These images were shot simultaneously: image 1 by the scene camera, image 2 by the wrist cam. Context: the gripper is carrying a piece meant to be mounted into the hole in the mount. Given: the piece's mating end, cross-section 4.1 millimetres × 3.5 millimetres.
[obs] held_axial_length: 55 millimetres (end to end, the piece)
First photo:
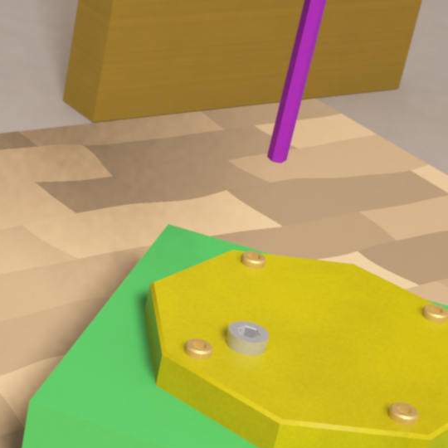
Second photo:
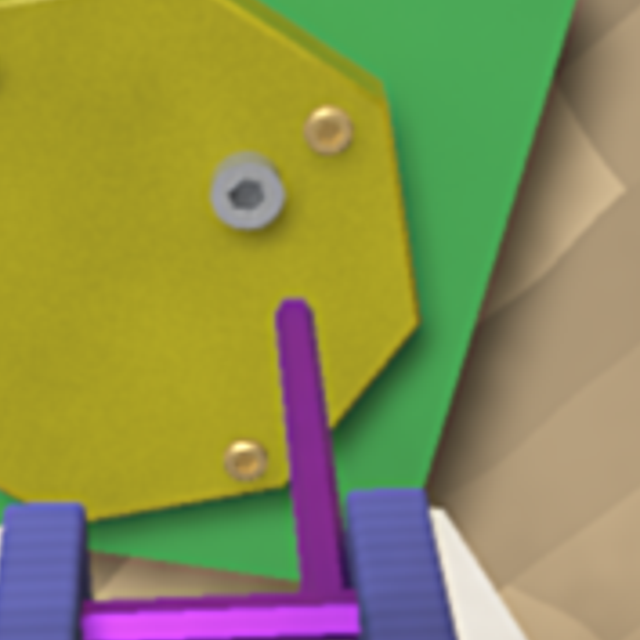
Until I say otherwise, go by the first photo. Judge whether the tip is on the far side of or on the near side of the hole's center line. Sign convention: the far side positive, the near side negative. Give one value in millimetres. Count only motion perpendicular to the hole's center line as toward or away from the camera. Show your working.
The first photo: tip at (276, 159), hole at (248, 331)
The second photo: tip at (293, 312), hole at (247, 196)
Let g be the gap along the axis, d the offset away from the first photo's camera, and s the offset to the right in the first photo
s ≈ -2.5 mm
In the first photo it looks 35.4 mm out along the axis: 0.88 g + 0.48 d = 35.4
In the second photo it looks 12.2 mm out along the axis: 0.42 g + 0.9 d - 0.14 s = 12.2
Solving: g = 44.3 mm, d = -7.5 mm
Answer: -7.5
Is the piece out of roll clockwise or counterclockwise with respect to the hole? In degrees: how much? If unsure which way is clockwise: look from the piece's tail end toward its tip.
counterclockwise, 13°
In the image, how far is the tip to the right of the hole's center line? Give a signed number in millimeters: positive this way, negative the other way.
-2.5
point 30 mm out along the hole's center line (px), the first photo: (277, 210)
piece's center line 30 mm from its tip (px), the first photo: (310, 21)
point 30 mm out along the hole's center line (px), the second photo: (257, 308)
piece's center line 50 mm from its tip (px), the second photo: (327, 591)
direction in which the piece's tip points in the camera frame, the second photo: [-0.03, -0.47, 0.88]
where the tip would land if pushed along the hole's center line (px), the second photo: (272, 142)
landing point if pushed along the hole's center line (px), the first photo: (233, 345)
